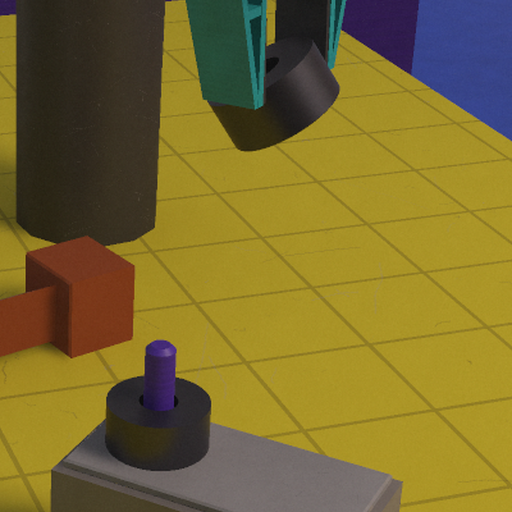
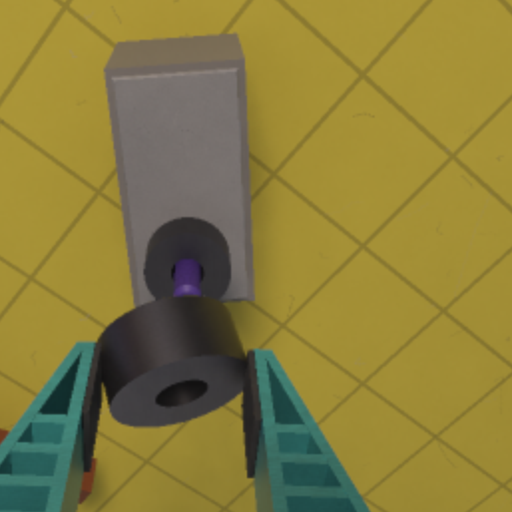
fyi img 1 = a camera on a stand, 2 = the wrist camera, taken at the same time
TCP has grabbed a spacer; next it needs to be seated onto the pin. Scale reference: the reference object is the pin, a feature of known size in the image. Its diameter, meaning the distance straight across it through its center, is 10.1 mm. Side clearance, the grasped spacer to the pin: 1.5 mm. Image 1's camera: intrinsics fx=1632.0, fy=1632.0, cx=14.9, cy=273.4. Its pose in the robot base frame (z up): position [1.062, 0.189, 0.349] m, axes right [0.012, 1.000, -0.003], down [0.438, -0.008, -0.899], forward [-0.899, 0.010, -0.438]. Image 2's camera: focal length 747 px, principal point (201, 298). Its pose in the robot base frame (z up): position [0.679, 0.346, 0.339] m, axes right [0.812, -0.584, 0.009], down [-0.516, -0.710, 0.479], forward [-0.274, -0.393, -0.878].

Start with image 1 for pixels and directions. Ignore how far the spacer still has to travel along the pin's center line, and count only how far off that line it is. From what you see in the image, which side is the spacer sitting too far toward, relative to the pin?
The right
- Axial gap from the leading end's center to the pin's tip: 84 mm
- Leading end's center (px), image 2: (164, 335)
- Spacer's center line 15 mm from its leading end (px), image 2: (180, 388)
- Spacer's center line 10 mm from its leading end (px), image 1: (270, 88)
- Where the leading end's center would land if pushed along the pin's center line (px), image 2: (172, 207)
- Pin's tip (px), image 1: (161, 344)
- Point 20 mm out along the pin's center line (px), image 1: (163, 288)
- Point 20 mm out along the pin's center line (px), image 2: (186, 327)
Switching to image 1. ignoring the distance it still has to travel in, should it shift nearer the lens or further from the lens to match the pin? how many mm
further from the lens, 12 mm
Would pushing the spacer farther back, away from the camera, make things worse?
No
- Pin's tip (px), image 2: (187, 299)
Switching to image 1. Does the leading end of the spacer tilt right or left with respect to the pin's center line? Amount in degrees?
Right, 32.9°
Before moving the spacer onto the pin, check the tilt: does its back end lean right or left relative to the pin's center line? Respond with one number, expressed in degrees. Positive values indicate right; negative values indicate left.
-32.9
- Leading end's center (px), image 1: (287, 116)
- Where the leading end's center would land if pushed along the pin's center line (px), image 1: (268, 369)
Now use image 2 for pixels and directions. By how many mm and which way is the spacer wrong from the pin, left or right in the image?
6 mm left
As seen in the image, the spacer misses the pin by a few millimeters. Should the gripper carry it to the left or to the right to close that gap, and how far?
To the right, 6 mm
